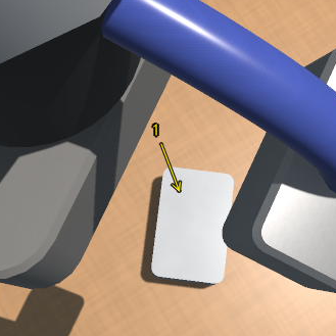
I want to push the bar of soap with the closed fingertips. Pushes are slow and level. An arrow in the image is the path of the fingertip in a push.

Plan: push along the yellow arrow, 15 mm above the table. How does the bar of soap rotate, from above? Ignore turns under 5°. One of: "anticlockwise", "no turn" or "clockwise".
no turn

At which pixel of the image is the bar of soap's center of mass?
[192, 226]

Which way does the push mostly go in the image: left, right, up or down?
down

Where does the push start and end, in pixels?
From [161, 143] to [179, 190]
